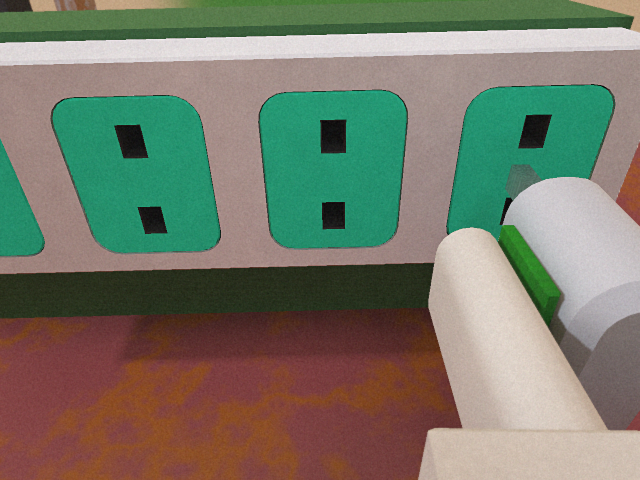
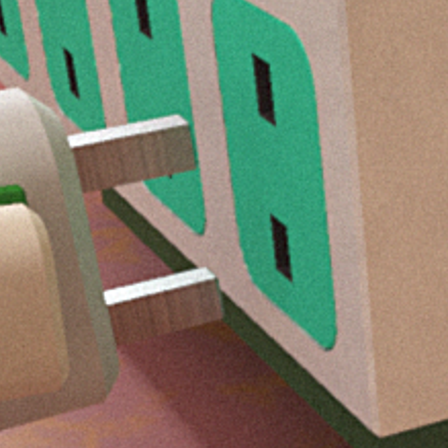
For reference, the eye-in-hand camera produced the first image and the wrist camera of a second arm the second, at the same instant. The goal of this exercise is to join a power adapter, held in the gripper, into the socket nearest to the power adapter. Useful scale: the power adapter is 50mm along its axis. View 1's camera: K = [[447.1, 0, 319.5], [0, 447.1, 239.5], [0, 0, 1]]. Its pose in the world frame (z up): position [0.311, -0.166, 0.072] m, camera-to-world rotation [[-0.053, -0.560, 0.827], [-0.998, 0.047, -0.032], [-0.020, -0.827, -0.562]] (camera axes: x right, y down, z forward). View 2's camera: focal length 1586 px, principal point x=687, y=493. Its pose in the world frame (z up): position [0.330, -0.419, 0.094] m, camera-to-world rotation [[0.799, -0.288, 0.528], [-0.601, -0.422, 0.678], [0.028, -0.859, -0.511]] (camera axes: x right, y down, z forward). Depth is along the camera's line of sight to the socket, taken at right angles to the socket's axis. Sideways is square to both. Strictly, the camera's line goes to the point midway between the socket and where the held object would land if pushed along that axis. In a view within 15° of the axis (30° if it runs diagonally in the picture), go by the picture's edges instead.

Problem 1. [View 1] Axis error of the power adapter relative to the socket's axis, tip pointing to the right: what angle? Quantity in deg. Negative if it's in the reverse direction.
2
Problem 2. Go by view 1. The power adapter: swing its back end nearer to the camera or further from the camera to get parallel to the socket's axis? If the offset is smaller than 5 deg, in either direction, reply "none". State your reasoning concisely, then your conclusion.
If it were straight, the power adapter would be seen about 38° from end-on
It's seen about 40° from end-on
Its back end leans 40 - 38 = 2° further from the camera, so its tip points nearer to the camera
So: none
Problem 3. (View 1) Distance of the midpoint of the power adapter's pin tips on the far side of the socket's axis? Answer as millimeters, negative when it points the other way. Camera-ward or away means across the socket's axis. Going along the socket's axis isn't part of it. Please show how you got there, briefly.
View 1: tip at x=504, y=215, socket at x=523, y=173
View 2: tip at x=204, y=218, socket at x=272, y=171
Let g be the gap along the axis, d the offset away from view 1's camera, and s the offset to the right in view 1
s ≈ -9.4 mm
In view 1 it looks 5.2 mm out along the axis: 0.58 g + 0.81 d + 0.05 s = 5.2
In view 2 it looks 10.4 mm out along the axis: 0.95 g - 0.12 d - 0.3 s = 10.4
Solving: g = 8.1 mm, d = 1.2 mm
So: 1.2
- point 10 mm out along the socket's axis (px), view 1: x=540, y=192
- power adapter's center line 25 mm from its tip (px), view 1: x=545, y=283
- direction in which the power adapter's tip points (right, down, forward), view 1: [0.00, -0.60, 0.80]
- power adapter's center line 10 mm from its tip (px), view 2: x=131, y=235
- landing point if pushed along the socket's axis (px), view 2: x=260, y=208
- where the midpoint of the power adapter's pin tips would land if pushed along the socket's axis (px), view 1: x=493, y=199
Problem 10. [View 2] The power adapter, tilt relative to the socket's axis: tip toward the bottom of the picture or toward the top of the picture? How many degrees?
2 deg up
